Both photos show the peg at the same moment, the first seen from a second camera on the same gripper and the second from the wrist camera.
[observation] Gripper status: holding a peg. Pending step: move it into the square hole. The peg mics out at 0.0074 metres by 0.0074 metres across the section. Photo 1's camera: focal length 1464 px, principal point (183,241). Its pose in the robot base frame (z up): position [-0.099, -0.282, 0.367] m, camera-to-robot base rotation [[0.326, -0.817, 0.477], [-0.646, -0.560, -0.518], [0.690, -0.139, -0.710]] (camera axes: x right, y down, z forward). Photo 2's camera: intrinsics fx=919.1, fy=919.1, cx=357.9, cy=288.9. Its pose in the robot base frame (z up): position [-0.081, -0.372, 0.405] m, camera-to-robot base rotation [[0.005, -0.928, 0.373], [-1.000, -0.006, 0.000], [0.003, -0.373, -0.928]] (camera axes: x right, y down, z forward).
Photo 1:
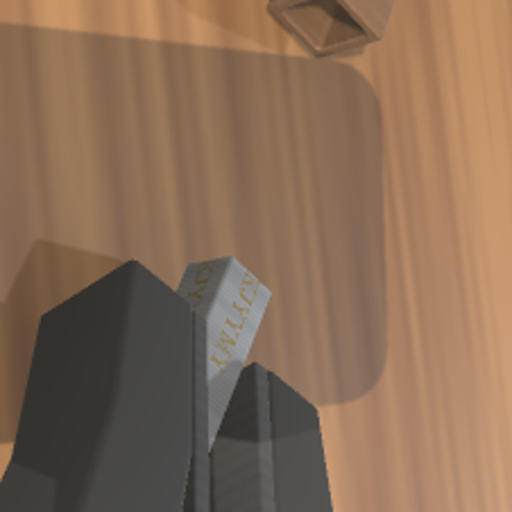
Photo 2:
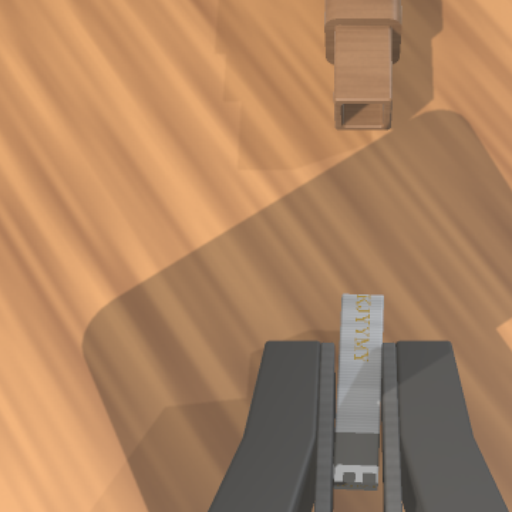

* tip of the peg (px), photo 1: (229,279)
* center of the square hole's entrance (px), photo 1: (324,23)
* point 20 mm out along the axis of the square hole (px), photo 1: (277,149)
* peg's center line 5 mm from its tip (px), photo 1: (214,315)
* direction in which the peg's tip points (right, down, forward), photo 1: [0.35, -0.80, 0.49]
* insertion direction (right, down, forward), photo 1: [0.32, -0.82, 0.47]
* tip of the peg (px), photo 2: (362,302)
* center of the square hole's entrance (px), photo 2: (363,115)
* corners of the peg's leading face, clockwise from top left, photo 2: (341,293), (384,295), (383,310), (342,308)
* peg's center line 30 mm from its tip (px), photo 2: (356,471)
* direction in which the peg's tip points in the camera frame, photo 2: [0.04, -0.93, 0.37]
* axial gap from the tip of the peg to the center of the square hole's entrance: 39 mm
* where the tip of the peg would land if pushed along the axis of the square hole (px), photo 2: (362,115)
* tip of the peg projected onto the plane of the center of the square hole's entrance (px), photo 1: (324,22)
